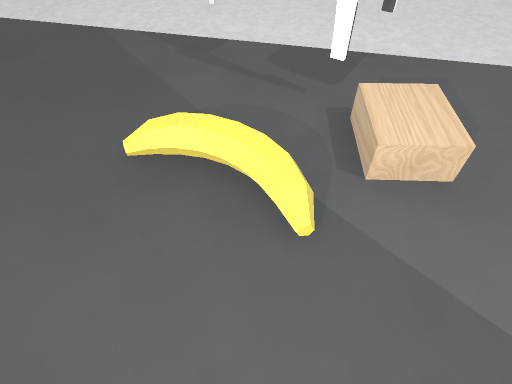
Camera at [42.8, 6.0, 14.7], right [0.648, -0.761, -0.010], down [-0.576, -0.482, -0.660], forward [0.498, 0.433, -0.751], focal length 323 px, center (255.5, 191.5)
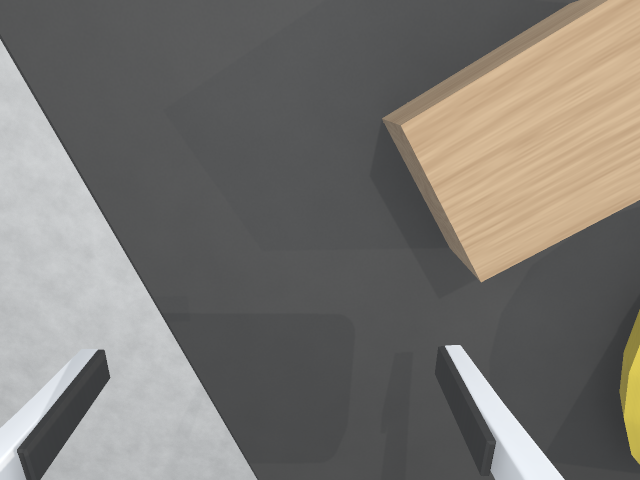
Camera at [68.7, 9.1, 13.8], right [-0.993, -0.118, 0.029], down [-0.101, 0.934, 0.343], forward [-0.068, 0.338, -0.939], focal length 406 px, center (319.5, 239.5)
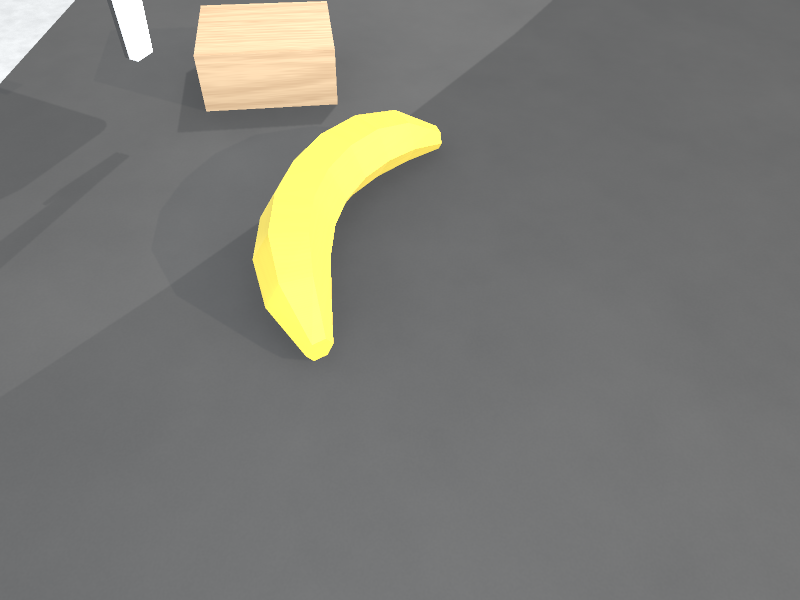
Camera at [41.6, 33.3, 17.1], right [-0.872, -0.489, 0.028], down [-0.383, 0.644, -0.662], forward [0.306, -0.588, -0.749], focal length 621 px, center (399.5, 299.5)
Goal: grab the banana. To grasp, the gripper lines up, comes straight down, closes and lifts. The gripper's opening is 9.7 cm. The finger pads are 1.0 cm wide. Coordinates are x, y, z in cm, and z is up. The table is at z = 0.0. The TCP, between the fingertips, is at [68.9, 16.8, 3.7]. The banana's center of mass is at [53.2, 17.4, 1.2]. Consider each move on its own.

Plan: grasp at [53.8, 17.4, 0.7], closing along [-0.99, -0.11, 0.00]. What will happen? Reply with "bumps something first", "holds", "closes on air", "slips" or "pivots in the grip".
holds

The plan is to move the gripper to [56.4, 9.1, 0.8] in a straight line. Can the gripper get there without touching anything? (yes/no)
no
